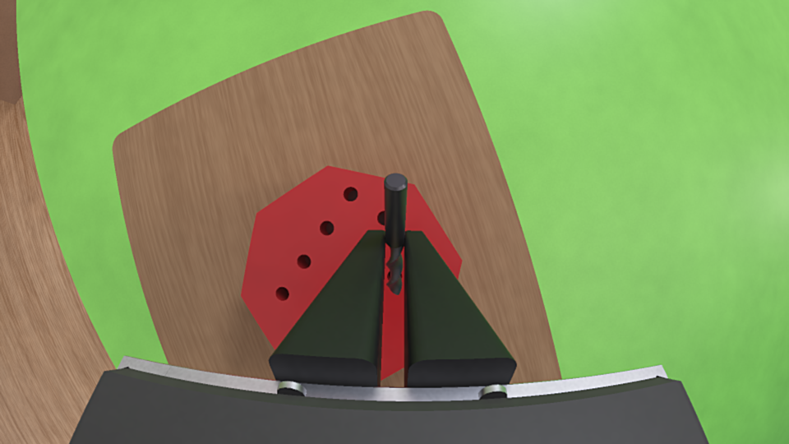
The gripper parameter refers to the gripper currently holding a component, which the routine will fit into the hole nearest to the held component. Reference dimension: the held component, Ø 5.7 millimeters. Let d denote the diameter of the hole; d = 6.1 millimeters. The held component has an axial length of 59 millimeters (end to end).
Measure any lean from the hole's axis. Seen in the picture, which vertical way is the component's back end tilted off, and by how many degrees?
Up, 35°
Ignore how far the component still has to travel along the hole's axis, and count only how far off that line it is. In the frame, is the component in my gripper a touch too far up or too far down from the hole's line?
down
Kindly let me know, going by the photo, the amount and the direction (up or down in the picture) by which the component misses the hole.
Down, 3 mm
